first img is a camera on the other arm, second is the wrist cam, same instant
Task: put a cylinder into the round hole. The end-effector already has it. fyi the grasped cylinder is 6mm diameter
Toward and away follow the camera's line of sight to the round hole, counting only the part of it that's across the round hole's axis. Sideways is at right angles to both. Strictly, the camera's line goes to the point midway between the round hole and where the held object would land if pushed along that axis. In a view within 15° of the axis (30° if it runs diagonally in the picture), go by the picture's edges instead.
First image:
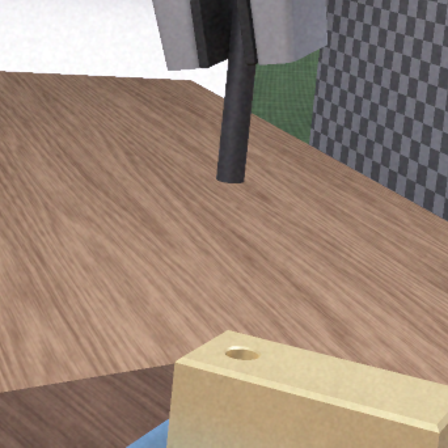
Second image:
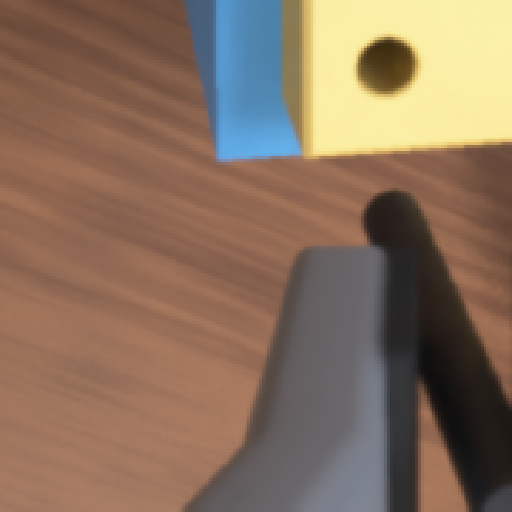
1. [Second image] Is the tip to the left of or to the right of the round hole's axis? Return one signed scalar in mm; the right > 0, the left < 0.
-6
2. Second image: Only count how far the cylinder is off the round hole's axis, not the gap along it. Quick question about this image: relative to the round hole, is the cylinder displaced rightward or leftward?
It's displaced leftward.
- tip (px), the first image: [230, 180]
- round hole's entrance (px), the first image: [242, 353]
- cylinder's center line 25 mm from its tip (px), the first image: [241, 64]
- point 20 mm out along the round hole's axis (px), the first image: [251, 263]
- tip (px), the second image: [391, 217]
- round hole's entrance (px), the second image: [387, 66]
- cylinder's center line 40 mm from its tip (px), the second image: [484, 441]
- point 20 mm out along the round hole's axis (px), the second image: [420, 130]
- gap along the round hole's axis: 38 mm
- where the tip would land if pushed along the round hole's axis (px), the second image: [335, 82]
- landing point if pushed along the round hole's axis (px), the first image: [213, 348]
